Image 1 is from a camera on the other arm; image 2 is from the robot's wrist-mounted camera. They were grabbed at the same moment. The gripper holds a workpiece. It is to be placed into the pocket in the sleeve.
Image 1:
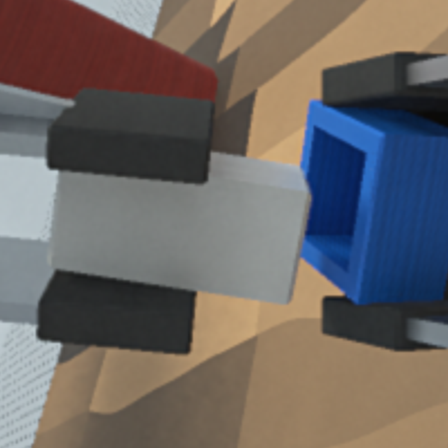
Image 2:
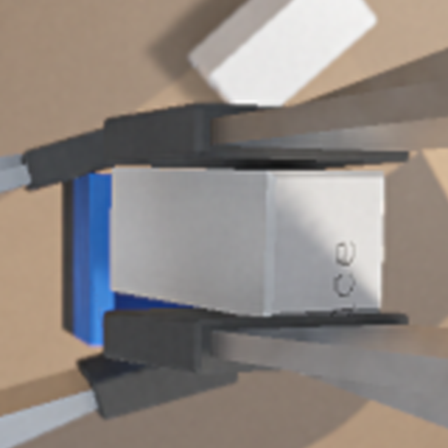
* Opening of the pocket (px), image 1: [330, 196]
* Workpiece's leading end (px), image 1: [298, 233]
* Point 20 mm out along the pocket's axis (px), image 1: [185, 192]
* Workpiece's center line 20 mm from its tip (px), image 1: [143, 208]
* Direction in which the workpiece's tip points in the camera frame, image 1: [0.99, 0.16, 0.01]
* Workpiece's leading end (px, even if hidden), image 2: [160, 227]
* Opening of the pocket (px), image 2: [176, 259]
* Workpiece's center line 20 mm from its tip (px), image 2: [263, 237]
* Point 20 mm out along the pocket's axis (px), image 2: [219, 266]
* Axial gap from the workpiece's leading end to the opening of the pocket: 5.4 mm
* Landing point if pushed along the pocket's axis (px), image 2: [150, 227]
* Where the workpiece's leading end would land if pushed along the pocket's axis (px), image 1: [336, 233]
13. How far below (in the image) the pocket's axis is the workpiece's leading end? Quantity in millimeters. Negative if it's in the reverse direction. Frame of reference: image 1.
4.9
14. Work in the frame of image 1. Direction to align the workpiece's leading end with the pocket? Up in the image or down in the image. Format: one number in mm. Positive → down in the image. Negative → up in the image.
-4.9
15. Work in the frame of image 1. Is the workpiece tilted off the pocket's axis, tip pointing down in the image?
Yes
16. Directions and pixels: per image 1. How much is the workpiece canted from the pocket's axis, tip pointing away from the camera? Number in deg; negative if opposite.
-19
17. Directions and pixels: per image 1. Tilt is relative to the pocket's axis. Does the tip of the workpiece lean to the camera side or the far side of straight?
It leans to the camera side, by 19°.
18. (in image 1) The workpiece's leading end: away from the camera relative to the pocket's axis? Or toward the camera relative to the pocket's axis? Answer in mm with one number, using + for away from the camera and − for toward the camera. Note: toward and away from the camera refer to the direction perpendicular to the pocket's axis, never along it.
-2.0
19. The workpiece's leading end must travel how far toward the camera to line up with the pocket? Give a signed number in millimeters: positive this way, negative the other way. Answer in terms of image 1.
-2.0
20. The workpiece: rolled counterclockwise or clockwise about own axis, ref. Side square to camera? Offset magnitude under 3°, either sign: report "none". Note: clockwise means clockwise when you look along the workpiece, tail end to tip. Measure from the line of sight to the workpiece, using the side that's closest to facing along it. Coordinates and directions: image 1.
Clockwise
